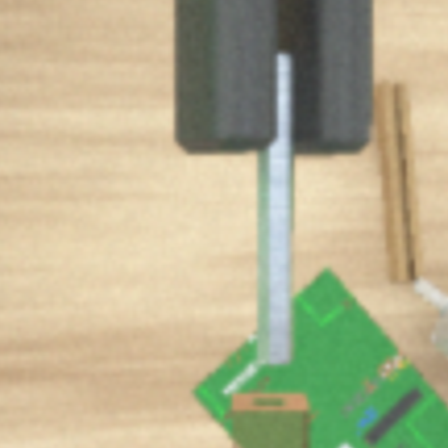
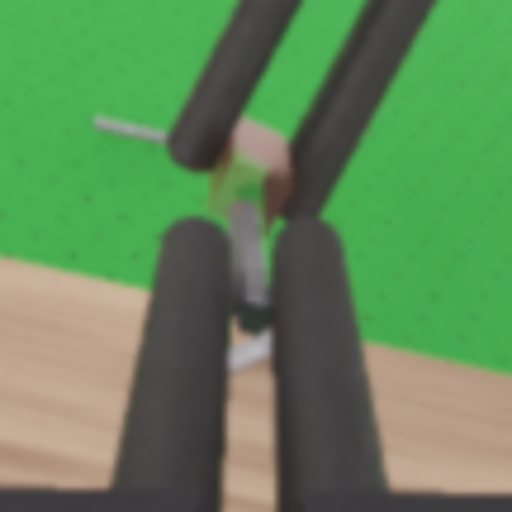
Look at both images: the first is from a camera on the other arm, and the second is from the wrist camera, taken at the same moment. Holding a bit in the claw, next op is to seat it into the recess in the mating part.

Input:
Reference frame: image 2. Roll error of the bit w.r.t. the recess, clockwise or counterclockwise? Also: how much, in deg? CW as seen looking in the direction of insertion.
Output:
Unclear from this view: probably between 18° clockwise and 17° counterclockwise. I'd look again from closer, or from another side.
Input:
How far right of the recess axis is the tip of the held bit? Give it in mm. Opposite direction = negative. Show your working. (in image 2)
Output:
Leading end at (242, 215), recess at (249, 199)
Gap along the axis ≈ 4.5 mm
Pushed straight in, it lands at (242, 203)
Its miss has a component of 7.6 px left
Scale that way ≈ 7.72 px/mm
Offset = 7.6 / 7.72 = 1.0 mm
Answer: -1.0
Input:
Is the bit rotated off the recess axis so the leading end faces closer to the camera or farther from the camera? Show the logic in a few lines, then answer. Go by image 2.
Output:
If it were straight, the bit would be seen about 19° from end-on
It's seen about 17° from end-on
Its rear end leans 19 - 17 = 2° closer to the camera, so its leading end points farther from the camera
Answer: farther
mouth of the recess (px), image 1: (269, 402)
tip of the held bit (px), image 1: (275, 361)
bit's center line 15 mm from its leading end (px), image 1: (275, 230)
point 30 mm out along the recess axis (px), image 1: (269, 133)
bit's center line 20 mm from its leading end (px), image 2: (248, 269)
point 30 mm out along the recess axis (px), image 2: (253, 294)
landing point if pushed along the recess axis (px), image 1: (275, 400)
